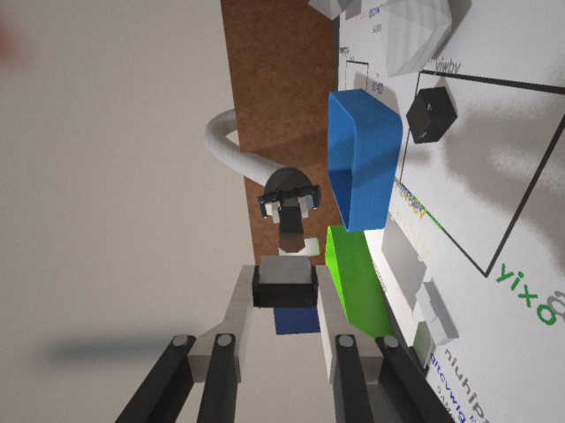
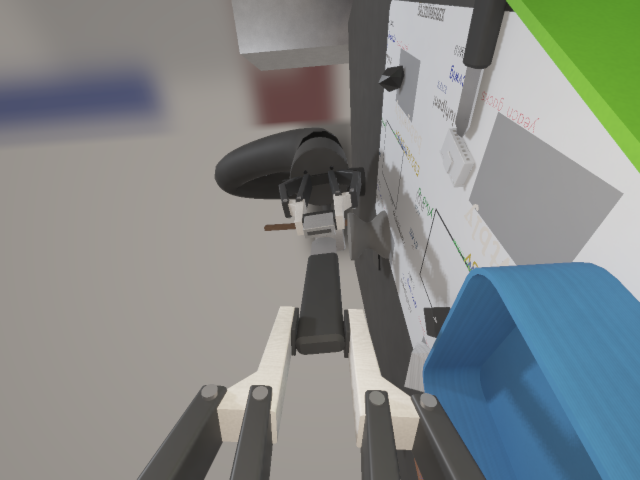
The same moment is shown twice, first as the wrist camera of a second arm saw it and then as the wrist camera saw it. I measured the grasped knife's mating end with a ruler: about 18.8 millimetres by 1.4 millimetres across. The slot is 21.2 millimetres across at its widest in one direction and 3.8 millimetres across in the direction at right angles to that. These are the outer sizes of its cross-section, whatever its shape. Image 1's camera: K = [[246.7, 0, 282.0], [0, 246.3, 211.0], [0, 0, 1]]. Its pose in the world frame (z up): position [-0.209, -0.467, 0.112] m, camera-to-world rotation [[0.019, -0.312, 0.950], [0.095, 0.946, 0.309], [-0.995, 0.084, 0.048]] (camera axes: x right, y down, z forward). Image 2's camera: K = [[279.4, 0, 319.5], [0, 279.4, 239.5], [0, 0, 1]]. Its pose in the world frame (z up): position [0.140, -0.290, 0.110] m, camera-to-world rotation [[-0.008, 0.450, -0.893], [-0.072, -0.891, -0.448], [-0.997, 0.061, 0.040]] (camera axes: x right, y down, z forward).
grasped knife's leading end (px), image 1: (292, 252)
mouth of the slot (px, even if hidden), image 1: (285, 262)
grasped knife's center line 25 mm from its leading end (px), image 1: (291, 239)
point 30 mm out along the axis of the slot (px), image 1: (285, 237)
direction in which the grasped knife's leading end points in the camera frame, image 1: [-0.01, 0.24, -0.97]
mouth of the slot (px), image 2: (319, 232)
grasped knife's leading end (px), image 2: (324, 237)
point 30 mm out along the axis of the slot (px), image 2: (319, 251)
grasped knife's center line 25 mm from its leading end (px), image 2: (323, 250)
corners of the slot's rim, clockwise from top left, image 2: (306, 232), (331, 228), (331, 232), (307, 235)
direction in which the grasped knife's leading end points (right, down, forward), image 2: [0.03, -0.38, 0.93]
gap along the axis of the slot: 15.5 mm
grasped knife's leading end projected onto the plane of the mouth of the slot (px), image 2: (323, 228)
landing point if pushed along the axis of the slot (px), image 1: (292, 266)

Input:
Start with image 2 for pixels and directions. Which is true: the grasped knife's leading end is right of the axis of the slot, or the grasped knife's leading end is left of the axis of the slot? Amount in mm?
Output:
4.0 mm right

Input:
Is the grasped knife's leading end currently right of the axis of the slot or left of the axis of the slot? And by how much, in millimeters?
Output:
4.0 mm right

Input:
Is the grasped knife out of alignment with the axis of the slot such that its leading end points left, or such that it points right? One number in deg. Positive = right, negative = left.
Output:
1

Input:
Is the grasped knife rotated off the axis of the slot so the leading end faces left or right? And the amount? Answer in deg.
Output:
1° right

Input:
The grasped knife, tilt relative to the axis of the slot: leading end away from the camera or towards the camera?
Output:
away

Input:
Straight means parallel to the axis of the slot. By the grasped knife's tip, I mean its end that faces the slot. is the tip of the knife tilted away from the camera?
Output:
yes

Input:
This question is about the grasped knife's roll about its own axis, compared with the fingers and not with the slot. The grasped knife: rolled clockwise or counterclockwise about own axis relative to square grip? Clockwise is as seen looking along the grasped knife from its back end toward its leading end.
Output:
counterclockwise

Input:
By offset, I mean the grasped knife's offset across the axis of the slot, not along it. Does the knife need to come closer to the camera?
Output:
No.

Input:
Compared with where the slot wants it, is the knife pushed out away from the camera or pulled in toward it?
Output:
Pulled in
